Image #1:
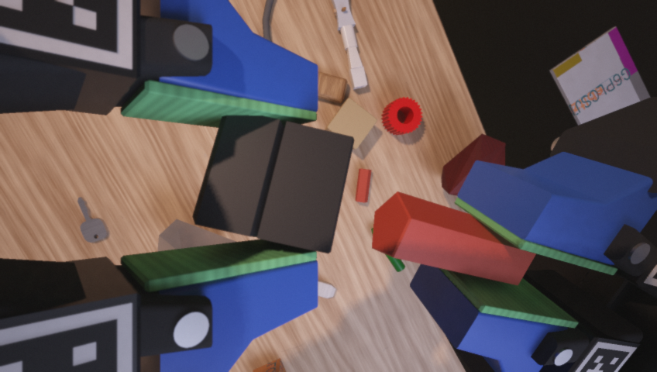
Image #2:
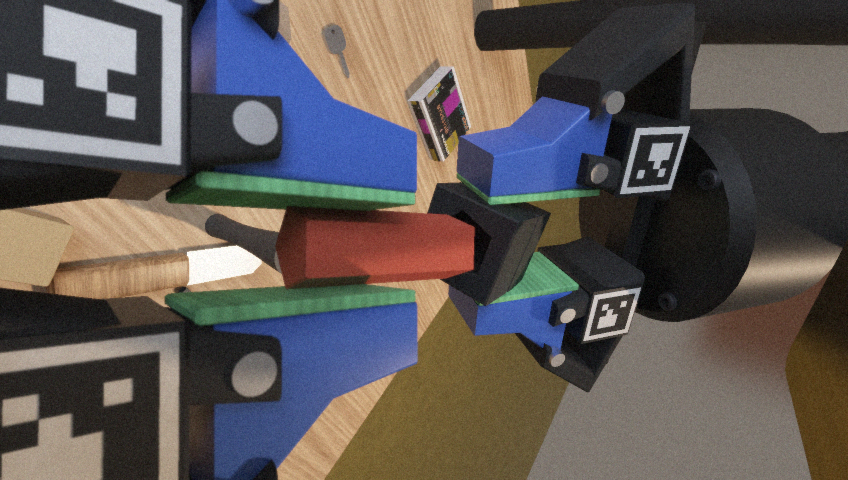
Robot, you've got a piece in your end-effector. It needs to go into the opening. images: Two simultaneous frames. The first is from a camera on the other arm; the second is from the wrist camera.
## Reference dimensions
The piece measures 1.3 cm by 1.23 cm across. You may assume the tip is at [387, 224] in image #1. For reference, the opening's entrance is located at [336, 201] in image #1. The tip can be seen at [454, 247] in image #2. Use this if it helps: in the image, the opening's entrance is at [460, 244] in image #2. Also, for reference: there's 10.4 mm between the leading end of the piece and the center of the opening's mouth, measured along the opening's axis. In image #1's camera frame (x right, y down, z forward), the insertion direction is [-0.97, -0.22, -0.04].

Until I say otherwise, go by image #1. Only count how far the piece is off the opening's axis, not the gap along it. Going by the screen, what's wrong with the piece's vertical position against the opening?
It's low
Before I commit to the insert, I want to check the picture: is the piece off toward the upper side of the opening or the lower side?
It's off toward the lower side in the picture.
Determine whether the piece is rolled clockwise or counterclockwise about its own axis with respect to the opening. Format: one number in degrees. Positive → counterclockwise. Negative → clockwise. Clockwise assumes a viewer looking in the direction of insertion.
+25.1
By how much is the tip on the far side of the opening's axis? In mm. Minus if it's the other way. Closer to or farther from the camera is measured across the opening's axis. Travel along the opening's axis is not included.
-4
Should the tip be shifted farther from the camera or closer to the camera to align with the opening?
farther
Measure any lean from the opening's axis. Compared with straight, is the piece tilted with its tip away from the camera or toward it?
It's tilted with its tip toward the camera.
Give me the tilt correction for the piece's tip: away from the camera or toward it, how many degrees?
Away from the camera, 18.7°
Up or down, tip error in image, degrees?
Up 2.2°
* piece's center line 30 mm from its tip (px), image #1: [497, 253]
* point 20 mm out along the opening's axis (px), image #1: [430, 222]
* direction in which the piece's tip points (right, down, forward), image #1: [-0.90, -0.26, -0.36]
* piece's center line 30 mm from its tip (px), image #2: [314, 247]
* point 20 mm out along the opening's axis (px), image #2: [410, 259]
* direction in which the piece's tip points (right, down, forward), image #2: [0.76, 0.01, 0.64]
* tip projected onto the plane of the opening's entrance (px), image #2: [477, 240]
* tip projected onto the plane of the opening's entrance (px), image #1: [335, 213]
